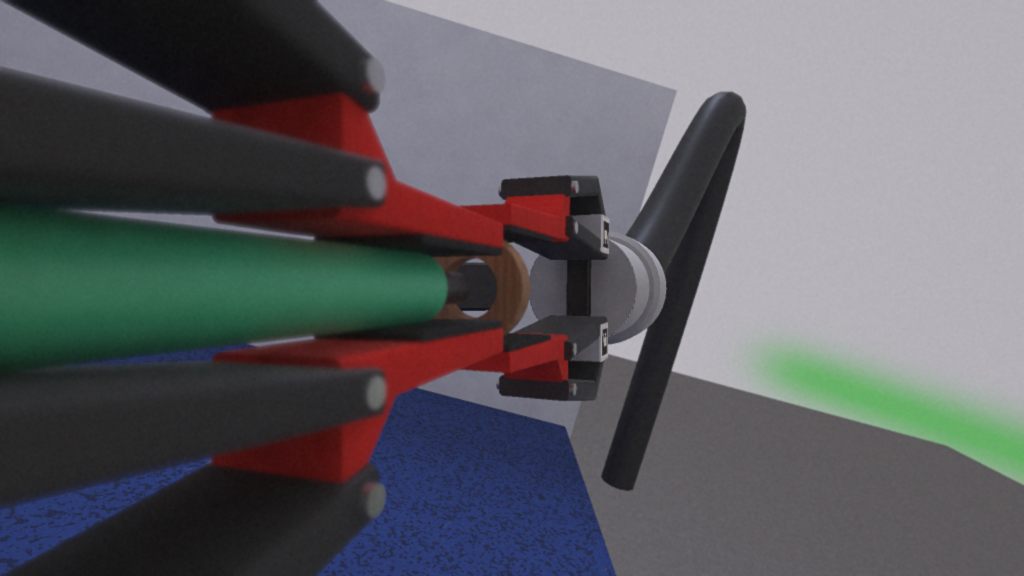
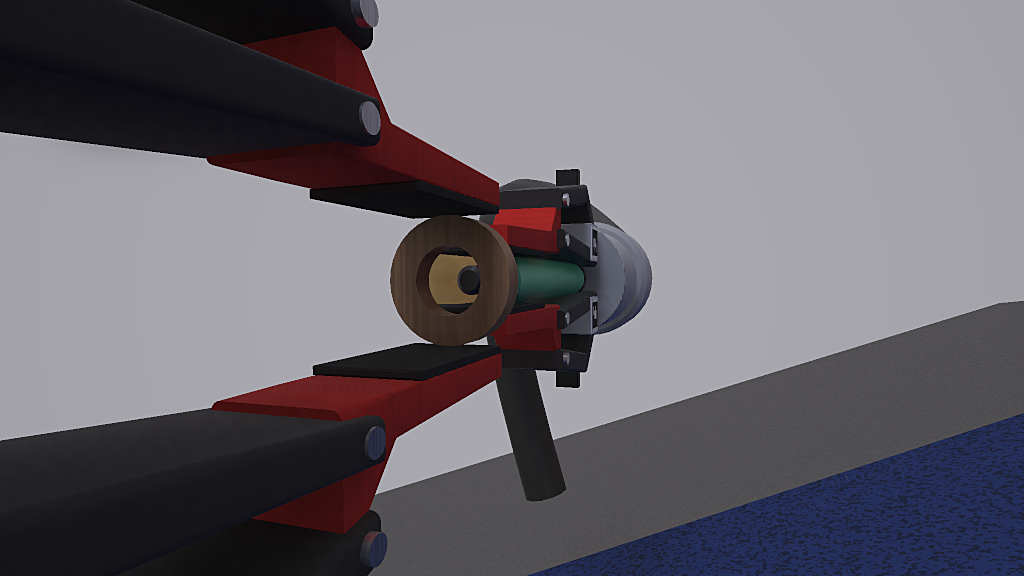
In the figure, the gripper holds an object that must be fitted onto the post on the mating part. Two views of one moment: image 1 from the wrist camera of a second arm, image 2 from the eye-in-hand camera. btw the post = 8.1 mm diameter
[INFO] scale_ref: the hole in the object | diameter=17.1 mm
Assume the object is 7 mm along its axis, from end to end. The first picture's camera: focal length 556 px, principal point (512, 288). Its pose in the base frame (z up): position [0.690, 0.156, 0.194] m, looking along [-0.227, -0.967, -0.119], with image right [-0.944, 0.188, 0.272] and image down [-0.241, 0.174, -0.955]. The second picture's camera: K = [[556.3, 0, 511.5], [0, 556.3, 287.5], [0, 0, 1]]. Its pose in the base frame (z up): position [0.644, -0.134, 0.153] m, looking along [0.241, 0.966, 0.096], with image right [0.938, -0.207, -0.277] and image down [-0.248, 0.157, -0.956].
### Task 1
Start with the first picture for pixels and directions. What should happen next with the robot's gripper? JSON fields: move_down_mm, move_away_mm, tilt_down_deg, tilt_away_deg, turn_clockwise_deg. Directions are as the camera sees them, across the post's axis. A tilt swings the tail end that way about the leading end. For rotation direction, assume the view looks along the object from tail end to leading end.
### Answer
{"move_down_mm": 0.0, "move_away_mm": -2.0, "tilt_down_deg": 0, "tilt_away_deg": 0, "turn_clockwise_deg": 0}
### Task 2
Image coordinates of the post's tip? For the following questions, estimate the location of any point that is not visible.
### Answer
(458, 287)
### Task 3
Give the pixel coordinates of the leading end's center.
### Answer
(468, 287)
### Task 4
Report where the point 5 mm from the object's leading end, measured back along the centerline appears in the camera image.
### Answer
(475, 287)
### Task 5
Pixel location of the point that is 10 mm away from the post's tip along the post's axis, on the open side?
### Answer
(474, 287)
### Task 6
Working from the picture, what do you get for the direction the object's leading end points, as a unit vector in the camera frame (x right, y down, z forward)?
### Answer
[-0.34, 0.00, -0.94]
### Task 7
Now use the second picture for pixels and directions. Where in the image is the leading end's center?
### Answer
(459, 280)
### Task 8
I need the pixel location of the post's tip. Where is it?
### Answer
(468, 280)
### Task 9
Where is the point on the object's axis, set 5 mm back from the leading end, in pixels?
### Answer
(450, 280)
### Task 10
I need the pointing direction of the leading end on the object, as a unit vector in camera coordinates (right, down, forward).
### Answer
[0.32, -0.02, 0.95]
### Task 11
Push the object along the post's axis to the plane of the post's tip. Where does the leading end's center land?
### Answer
(475, 280)
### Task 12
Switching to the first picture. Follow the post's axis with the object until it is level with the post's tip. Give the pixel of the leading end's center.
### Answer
(451, 287)
